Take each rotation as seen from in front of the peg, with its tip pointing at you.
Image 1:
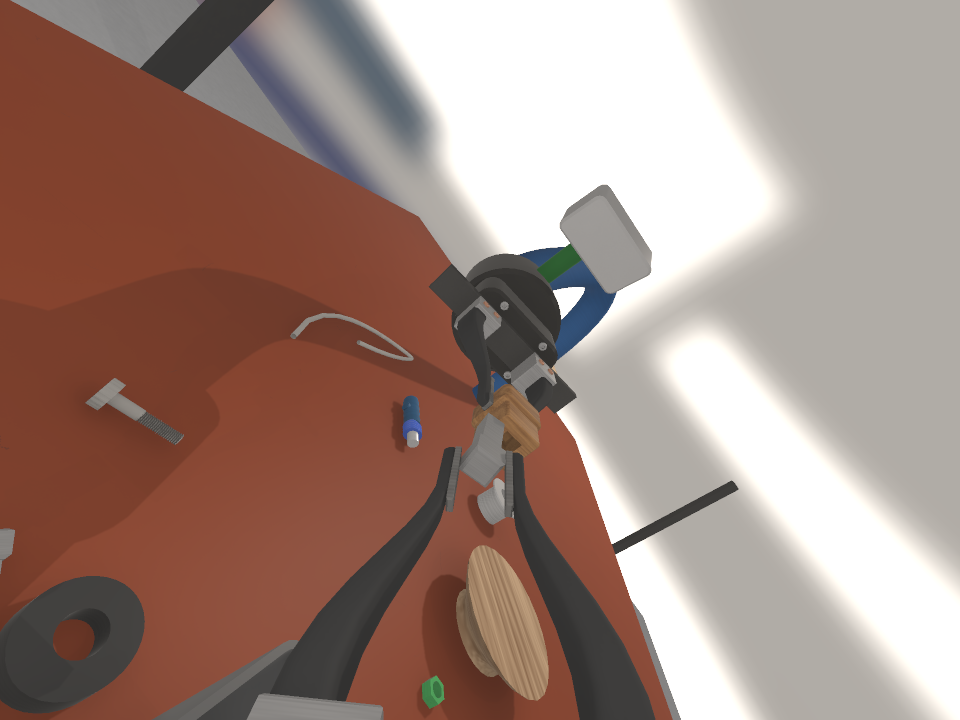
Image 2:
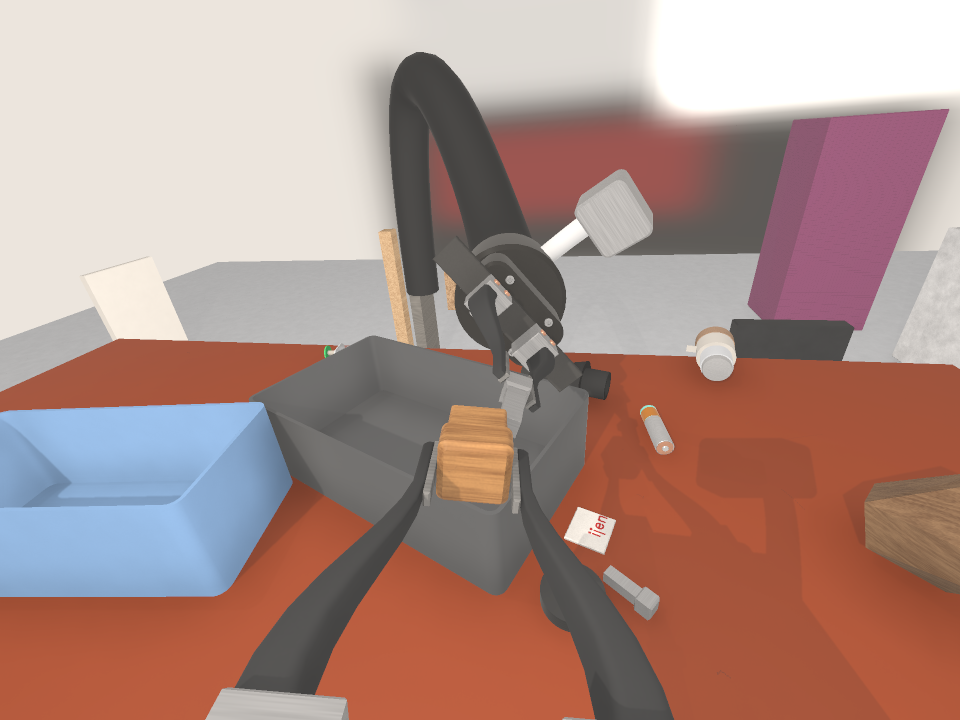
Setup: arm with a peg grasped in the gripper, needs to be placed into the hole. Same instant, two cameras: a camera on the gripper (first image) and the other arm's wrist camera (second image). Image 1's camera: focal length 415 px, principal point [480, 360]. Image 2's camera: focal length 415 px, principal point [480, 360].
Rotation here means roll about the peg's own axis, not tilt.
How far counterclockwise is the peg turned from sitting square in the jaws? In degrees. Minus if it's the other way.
+32
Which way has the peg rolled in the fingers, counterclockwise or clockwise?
Counterclockwise
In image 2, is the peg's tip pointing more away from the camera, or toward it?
Toward
